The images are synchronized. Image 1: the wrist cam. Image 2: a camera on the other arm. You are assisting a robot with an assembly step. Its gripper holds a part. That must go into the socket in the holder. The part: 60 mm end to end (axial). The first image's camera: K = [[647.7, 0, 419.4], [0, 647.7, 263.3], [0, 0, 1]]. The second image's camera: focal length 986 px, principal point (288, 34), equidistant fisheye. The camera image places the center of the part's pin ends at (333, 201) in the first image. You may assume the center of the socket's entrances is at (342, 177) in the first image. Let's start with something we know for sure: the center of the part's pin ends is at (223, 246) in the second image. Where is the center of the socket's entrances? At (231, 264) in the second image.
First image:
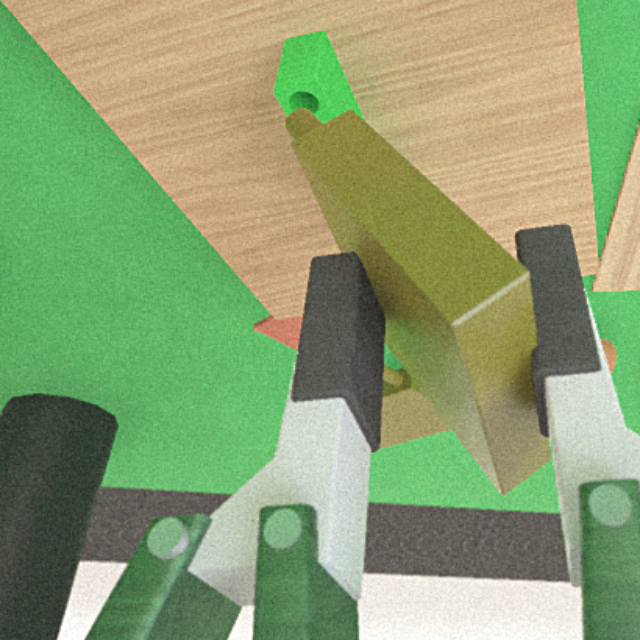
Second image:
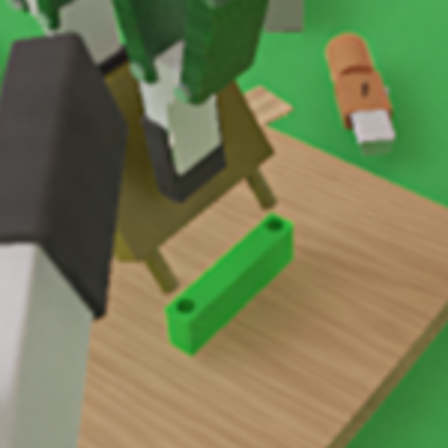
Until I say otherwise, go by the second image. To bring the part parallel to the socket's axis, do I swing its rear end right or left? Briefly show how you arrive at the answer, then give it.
Leading end at (223, 246)
50 mm back along its center line: (139, 100)
If it were straight, that would be at (215, 111)
The difference has a component of 78.4 px left
At about 3.68 px/mm, that's 78.4 / 3.68 = 21.3 mm
Its rear end leans asin(21.3 / 50) = 25° that way, so its leading end points right
So: Right
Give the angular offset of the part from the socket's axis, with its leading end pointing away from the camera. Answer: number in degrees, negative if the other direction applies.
-24
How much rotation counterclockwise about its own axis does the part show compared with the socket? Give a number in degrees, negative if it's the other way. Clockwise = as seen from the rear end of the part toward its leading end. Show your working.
Across its leading end, its midline runs from (165, 295) to (276, 201)
Matched to the socket, that would run from (169, 295) to (272, 202)
So it's rolled about 5° clockwise
So: -5
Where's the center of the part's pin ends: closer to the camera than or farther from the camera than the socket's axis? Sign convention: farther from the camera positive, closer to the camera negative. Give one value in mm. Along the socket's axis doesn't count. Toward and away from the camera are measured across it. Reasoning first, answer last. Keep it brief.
The second image: leading end at (223, 246), socket at (231, 264)
The first image: leading end at (333, 201), socket at (342, 177)
Let g be the gap along the axis, d the offset away from the second image's camera, and s the offset to the right in the second image
s ≈ -2.2 mm
In the second image it looks 5.2 mm out along the axis: 0.69 g + 0.72 d = 5.2
In the first image it looks -1.3 mm across the axis (right is positive): 0.92 d - 0.4 s = -1.3
Solving: g = 10.0 mm, d = -2.4 mm
So: -2.4
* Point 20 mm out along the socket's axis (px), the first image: (334, 248)
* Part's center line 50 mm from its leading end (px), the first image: (473, 361)
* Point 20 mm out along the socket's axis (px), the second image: (229, 216)
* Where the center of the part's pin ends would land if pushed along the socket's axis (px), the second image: (224, 270)
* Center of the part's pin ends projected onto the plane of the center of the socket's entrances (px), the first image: (337, 166)
